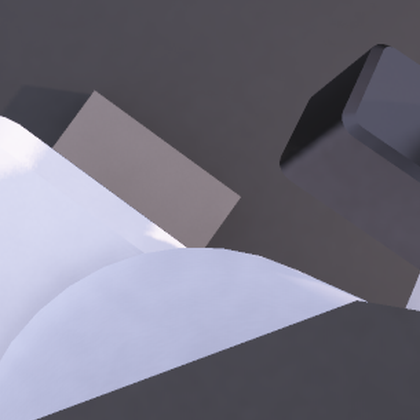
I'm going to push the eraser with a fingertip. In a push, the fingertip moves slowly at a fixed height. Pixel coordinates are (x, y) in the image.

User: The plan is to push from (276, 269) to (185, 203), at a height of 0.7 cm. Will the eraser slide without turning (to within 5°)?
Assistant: Yes
